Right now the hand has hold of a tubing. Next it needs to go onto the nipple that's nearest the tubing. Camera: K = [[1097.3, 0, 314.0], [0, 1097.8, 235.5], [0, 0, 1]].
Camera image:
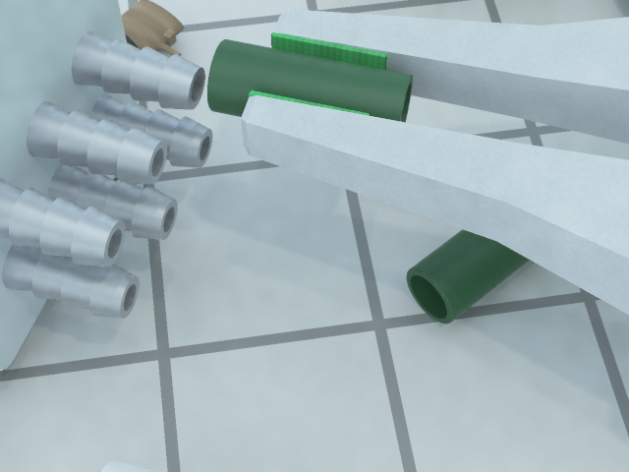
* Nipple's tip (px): (196,88)
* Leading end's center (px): (218,75)
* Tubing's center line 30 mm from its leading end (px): (365,104)
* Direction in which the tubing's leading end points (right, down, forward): [-0.97, -0.21, 0.14]
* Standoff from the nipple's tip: 0.0027 m
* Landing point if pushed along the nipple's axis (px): (205,71)
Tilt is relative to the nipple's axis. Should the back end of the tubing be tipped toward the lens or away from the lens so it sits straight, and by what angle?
Toward the lens, 3°
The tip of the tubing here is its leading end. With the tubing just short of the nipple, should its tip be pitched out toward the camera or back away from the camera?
Back away from the camera
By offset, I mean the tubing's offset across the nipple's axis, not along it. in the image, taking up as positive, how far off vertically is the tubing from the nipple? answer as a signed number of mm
+3.6 mm
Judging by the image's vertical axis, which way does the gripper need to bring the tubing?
Down
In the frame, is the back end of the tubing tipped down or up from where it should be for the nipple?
up
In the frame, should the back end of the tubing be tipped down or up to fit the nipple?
down
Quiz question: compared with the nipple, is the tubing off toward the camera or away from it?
Away from it
